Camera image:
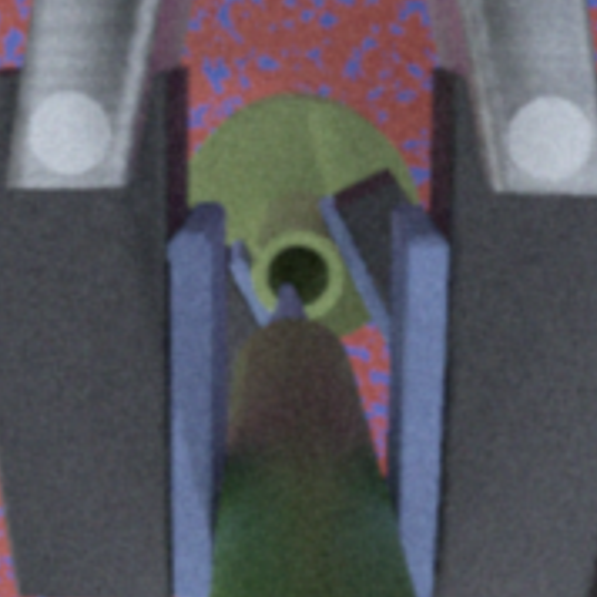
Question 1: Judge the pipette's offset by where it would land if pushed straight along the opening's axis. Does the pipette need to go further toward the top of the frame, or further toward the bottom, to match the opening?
Further toward the bottom

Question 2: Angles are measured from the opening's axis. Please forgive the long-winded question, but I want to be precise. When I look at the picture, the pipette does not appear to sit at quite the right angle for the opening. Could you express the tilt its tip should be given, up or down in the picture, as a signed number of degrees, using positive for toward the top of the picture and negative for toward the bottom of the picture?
+2°

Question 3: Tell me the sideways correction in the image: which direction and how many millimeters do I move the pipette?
Right, 1.6 mm

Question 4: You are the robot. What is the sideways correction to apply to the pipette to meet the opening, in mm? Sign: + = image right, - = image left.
+1.6 mm
